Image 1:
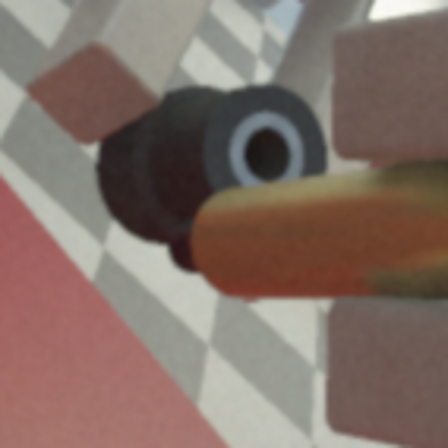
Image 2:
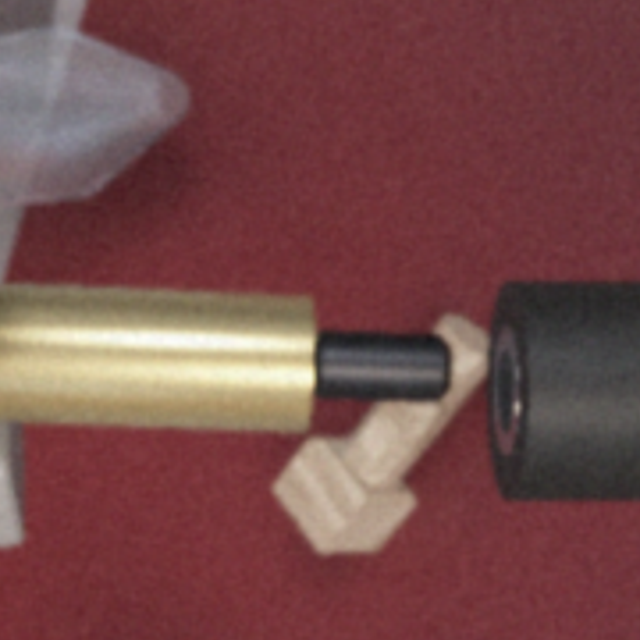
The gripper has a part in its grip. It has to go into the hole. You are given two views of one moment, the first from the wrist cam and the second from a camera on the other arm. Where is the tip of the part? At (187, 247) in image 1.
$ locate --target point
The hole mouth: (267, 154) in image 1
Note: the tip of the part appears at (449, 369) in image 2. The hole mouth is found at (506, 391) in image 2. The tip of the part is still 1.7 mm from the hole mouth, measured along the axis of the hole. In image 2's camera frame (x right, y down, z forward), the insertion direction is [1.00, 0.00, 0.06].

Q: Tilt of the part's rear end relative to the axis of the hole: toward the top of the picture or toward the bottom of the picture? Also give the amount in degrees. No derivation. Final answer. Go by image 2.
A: Up, 2.0 deg
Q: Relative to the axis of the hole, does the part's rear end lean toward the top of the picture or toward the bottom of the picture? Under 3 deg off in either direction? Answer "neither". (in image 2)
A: neither
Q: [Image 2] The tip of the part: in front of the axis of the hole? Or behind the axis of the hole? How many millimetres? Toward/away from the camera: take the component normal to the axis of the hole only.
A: Behind, 14.5 mm
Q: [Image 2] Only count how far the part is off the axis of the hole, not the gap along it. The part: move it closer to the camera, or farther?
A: Closer
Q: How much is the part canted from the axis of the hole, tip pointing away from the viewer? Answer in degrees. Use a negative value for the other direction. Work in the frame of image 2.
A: -0.9
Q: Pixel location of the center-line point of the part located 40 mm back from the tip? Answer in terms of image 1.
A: (430, 229)
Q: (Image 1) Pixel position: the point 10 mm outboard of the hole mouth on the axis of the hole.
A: (322, 146)
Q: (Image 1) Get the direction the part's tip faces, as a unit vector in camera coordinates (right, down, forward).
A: [-0.31, 0.06, 0.95]
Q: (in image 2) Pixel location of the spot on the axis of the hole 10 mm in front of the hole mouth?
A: (363, 391)
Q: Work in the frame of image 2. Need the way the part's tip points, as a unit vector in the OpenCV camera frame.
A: [1.00, 0.04, 0.04]
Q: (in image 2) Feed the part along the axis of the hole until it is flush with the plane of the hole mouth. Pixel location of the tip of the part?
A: (470, 369)
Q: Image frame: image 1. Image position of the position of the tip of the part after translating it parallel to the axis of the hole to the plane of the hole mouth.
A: (179, 247)
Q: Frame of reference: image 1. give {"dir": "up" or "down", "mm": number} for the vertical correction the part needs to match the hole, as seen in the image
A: {"dir": "up", "mm": 8.8}
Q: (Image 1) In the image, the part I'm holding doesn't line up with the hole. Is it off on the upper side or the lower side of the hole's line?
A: lower
